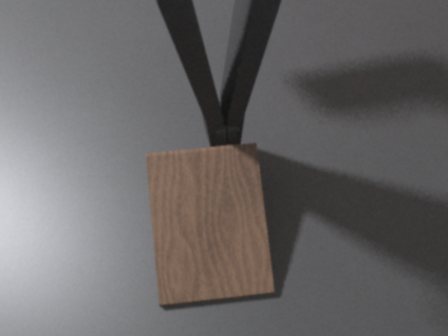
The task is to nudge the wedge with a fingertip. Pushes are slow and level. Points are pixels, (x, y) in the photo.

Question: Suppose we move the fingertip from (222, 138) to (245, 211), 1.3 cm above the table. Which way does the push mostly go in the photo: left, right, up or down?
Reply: down

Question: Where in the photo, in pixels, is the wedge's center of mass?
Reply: (207, 210)

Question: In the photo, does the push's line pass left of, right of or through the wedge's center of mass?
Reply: Right of it

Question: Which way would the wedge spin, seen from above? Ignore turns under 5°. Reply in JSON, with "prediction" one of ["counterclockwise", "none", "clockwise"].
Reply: {"prediction": "clockwise"}
